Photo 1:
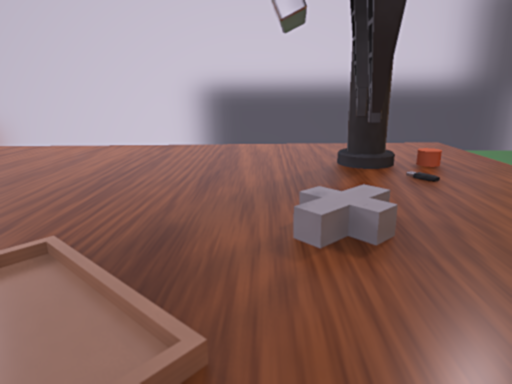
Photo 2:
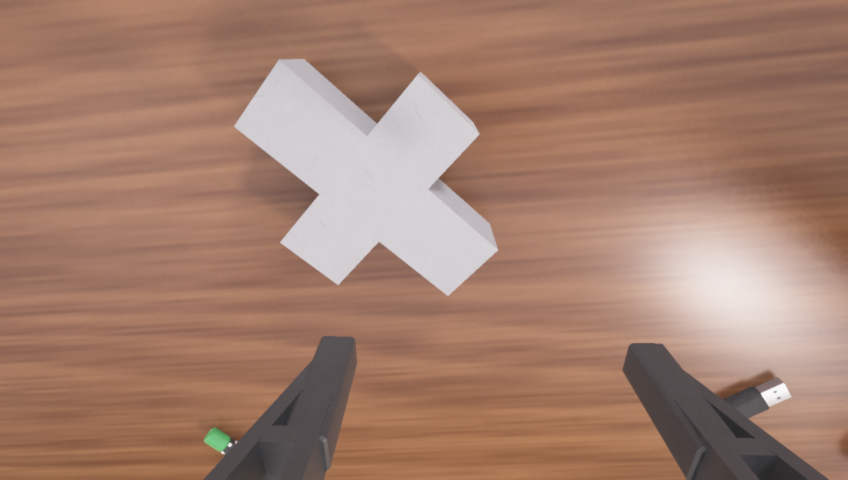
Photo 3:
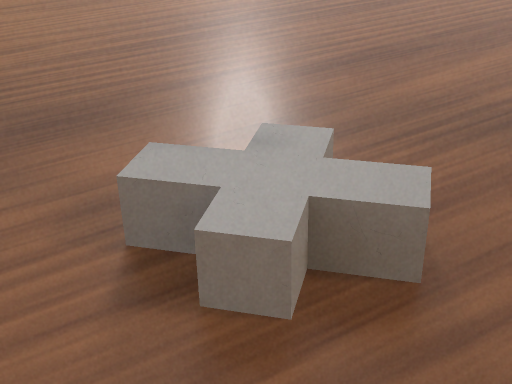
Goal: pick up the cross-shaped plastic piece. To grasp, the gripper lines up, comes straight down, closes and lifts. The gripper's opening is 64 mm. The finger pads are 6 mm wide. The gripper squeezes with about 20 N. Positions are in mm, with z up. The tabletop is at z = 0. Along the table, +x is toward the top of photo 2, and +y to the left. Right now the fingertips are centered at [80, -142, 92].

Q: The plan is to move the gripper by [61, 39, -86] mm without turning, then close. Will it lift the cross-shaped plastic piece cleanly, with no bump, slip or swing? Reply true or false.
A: false
